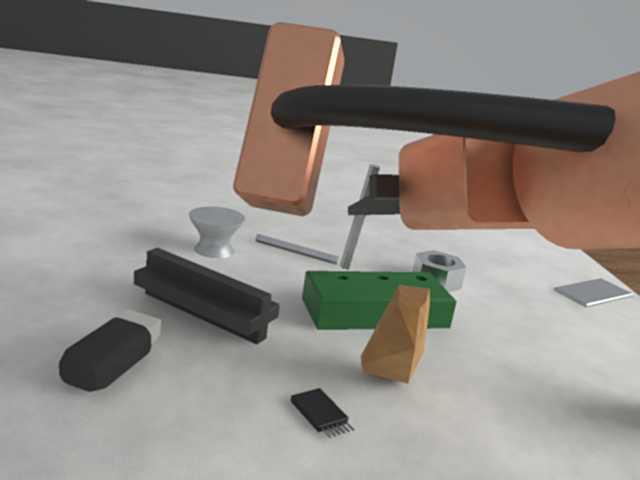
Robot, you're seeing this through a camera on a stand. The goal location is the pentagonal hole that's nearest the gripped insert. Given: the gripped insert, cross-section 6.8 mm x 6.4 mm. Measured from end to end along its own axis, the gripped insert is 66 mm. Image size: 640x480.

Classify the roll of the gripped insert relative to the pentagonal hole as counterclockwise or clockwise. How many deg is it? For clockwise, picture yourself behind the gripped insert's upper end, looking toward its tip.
Unclear from this view: somewhere between 0° and 42° counterclockwise. A closer look or another angle would help.

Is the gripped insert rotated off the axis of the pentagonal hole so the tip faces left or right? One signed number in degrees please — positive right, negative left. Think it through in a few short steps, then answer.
Tip at (344, 267)
50 mm back along its center line: (368, 191)
If it were straight, that would be at (357, 189)
The difference has a component of 10.5 px right
At about 1.73 px/mm, that's 10.5 / 1.73 = 6.1 mm
Its upper end leans asin(6.1 / 50) = 7° that way, so its tip points left
Answer: -7

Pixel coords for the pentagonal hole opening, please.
(342, 277)

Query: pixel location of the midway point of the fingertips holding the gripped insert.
(358, 210)

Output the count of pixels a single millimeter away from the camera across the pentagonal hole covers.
0.7

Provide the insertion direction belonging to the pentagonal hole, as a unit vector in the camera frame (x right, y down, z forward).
[-0.13, 0.92, 0.36]

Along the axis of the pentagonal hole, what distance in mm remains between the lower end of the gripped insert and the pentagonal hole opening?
7.3 mm

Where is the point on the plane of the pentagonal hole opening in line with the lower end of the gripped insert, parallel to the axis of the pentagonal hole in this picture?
(343, 278)
